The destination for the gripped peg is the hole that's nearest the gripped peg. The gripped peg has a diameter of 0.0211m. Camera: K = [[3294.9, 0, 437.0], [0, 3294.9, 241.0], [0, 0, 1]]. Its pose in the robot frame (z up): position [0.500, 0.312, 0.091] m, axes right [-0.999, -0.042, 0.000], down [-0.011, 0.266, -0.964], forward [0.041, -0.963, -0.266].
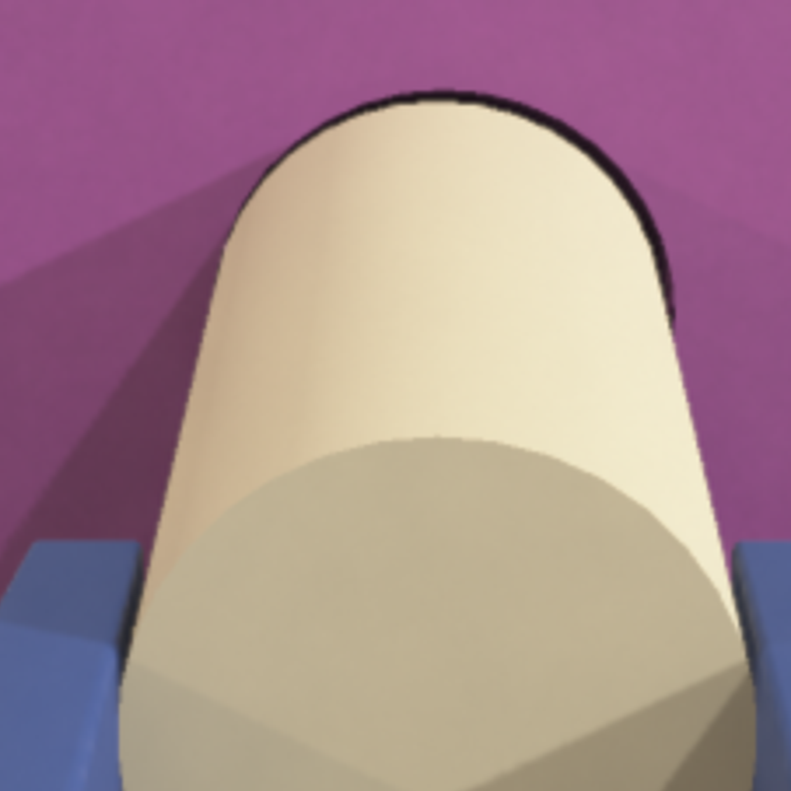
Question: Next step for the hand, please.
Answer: It's lined up and straight, so guide it straight in.
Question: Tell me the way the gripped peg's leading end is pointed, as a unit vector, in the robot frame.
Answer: [0.04, -1.00, 0.00]
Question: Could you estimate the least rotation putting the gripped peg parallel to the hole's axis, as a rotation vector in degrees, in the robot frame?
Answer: [0, 0, -1]
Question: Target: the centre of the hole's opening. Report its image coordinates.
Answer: (444, 314)
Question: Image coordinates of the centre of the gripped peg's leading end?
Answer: (437, 320)
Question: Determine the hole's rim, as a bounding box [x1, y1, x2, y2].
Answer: [215, 91, 673, 529]
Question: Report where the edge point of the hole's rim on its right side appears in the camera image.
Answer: (674, 321)
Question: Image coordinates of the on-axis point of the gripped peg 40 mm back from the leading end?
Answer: (437, 642)
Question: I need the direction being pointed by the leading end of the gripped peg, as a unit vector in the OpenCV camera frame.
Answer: [0.00, -0.26, 0.96]
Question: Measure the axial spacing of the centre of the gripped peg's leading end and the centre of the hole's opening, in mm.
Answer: 1.1 mm
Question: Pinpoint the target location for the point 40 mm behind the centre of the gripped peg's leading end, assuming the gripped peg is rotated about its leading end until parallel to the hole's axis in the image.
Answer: (426, 646)
